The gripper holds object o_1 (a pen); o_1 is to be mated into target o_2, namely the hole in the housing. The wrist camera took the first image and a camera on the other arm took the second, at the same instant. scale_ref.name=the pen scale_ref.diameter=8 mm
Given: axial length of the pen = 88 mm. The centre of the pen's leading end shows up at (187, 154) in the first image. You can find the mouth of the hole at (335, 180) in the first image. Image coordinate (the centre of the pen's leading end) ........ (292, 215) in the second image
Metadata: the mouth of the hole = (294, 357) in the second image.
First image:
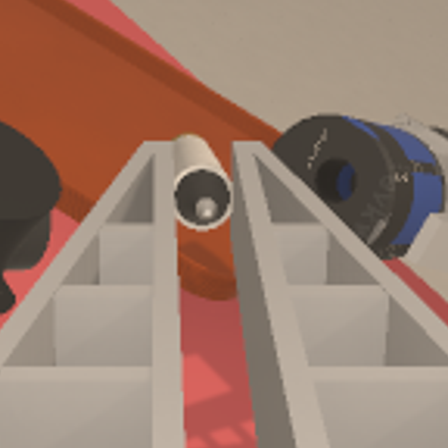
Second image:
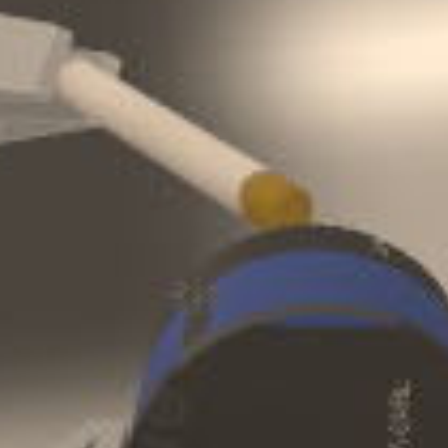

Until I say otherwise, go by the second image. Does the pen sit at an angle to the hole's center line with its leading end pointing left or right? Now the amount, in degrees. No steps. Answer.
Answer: 30° right
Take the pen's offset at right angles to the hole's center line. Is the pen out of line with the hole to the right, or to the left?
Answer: right
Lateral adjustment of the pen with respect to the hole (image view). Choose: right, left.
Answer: Left
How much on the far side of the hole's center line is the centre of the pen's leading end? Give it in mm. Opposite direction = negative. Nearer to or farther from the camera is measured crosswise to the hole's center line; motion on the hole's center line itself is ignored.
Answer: -1.3
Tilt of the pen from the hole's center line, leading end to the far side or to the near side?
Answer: far side
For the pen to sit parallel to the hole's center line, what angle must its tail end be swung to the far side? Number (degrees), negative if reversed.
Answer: 13
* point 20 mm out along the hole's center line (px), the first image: (298, 176)
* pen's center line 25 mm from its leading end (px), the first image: (191, 166)
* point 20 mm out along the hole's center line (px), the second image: (292, 309)
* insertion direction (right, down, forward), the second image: [0.01, 0.34, -0.94]
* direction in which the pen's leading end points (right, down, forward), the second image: [0.52, 0.43, -0.74]
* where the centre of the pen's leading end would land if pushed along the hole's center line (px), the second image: (301, 345)
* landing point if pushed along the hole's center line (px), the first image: (336, 174)
